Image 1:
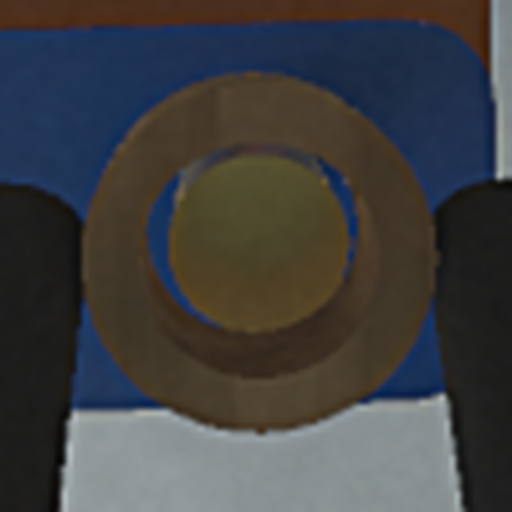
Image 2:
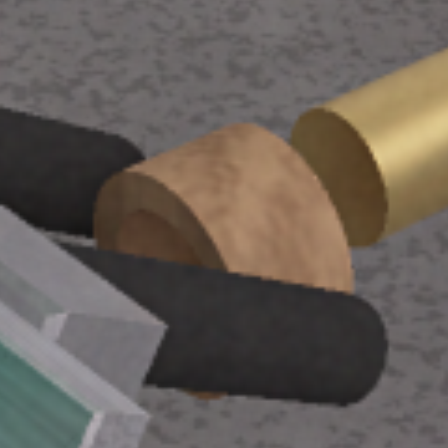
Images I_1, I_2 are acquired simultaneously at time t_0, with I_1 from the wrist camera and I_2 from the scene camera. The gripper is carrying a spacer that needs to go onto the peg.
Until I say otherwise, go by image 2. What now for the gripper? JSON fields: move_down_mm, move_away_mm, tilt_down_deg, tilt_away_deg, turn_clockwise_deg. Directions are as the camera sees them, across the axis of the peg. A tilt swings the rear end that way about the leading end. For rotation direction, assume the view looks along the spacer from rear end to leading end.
{"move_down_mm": -2.8, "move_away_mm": -1.6, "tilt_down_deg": 0, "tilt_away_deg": -1, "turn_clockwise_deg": 0}
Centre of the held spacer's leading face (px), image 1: (252, 228)
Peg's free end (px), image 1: (259, 245)
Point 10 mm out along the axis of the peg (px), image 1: (262, 266)
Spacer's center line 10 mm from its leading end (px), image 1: (257, 249)
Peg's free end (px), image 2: (337, 179)
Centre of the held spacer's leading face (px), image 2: (276, 236)
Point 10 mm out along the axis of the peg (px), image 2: (269, 211)
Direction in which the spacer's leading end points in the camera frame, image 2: [0.73, -0.46, 0.51]
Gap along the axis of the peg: 9.5 mm
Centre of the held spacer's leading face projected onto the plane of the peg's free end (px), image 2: (340, 205)
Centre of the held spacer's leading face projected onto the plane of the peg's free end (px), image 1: (250, 211)
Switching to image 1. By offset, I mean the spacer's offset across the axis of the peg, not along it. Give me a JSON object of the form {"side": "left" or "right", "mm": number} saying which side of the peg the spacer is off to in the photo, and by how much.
{"side": "left", "mm": 0.8}
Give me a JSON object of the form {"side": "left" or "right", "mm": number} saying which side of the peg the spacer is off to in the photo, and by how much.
{"side": "left", "mm": 0.8}
